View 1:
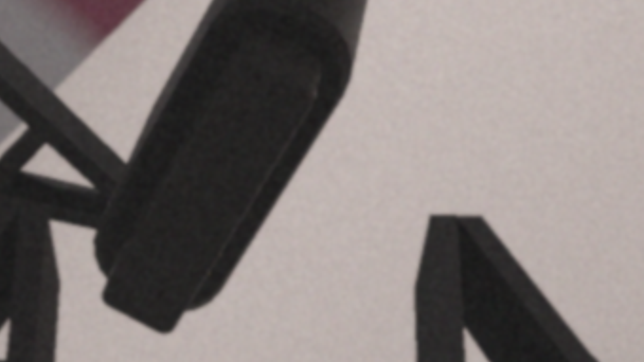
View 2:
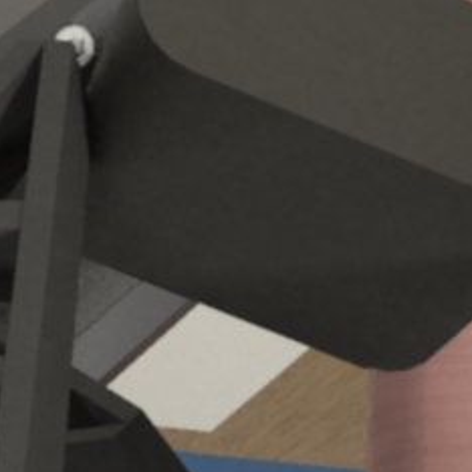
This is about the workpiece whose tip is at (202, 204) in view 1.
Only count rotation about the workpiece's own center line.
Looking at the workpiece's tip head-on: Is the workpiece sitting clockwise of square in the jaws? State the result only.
No

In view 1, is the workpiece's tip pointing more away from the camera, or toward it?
Toward

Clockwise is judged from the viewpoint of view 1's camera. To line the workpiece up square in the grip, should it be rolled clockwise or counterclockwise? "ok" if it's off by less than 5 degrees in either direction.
Clockwise

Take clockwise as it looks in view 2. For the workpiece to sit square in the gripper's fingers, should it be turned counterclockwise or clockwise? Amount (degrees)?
Counterclockwise, 16 degrees
